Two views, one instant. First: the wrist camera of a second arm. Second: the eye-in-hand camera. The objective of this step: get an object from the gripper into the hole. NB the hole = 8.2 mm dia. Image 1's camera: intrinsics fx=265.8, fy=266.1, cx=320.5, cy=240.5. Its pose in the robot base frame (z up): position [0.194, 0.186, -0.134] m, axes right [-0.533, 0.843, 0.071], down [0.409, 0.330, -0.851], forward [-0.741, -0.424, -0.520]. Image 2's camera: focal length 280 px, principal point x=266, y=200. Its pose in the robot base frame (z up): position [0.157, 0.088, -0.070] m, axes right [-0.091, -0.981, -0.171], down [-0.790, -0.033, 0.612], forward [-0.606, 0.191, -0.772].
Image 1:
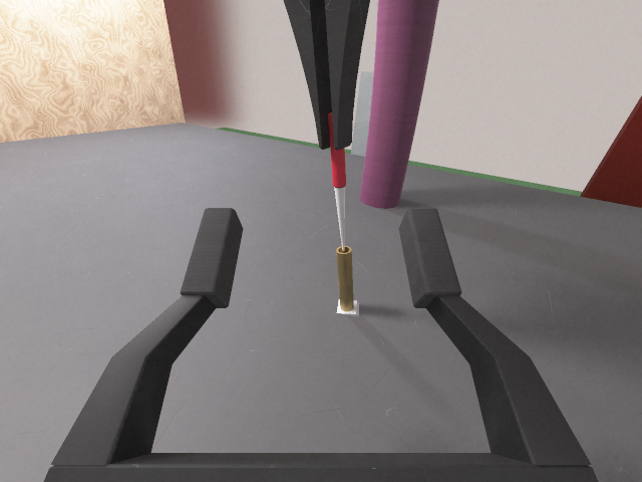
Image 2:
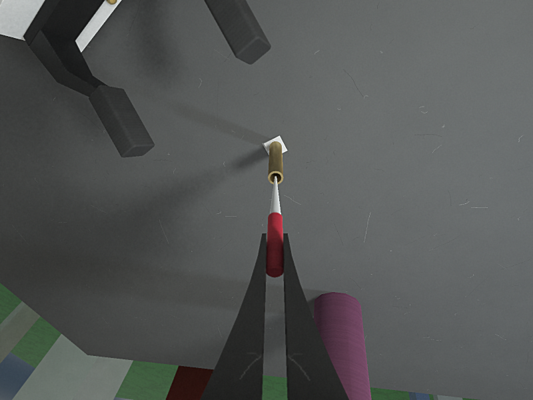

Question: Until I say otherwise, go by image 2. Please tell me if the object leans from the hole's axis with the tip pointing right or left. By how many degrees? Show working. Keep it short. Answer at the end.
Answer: Tip at x=275, y=177
50 mm back along its center line: x=275, y=219
If it were straight, that would be at x=275, y=220
The difference has a component of 0.3 px left
At about 1.75 px/mm, that's 0.3 / 1.75 = 0.2 mm
Its back end leans asin(0.2 / 50) = 0° that way
Answer: 0 degrees
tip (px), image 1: x=343, y=250
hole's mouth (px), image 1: x=343, y=249
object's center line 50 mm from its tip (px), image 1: x=339, y=182
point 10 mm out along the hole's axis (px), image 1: x=343, y=237
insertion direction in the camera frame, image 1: [0.09, 0.86, 0.50]
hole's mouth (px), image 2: x=275, y=177
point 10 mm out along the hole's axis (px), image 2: x=275, y=185
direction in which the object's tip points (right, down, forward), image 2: [0.03, -0.55, 0.83]
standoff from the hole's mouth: 0.2 mm
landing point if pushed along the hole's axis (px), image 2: x=275, y=176
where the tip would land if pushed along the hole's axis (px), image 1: x=343, y=250
